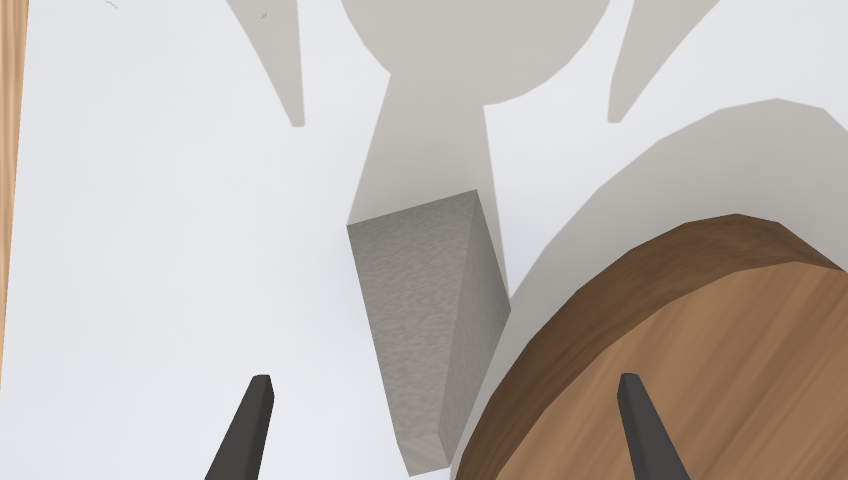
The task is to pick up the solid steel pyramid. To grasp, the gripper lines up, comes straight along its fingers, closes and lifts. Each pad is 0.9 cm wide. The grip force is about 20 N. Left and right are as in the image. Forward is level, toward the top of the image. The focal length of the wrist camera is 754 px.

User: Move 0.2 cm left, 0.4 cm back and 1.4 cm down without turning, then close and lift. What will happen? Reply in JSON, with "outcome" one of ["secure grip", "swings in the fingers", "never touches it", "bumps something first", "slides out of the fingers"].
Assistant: {"outcome": "secure grip"}
